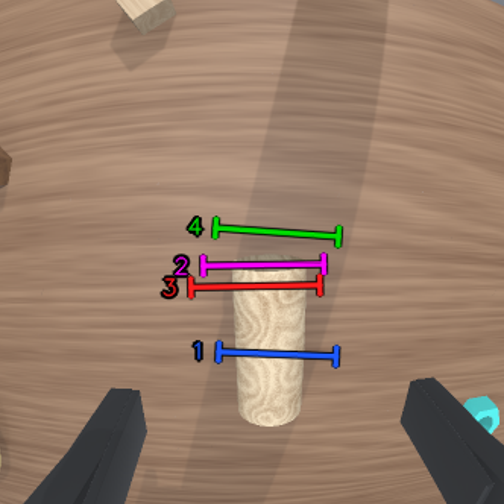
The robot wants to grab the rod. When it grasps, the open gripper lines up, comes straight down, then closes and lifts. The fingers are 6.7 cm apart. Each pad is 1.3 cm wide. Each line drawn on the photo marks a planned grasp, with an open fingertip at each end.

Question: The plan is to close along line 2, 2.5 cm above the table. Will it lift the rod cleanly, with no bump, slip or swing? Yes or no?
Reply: Yes
